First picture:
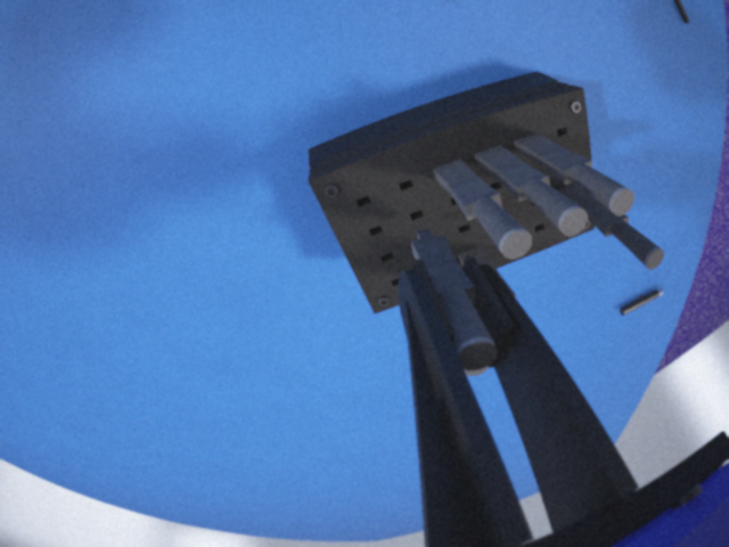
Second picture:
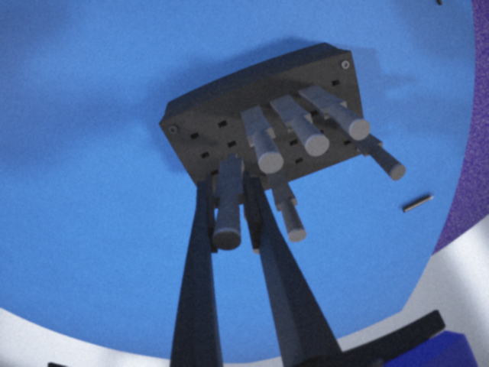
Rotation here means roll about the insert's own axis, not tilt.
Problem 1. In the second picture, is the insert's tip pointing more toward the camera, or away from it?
Away

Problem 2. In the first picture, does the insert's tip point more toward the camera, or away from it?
Away
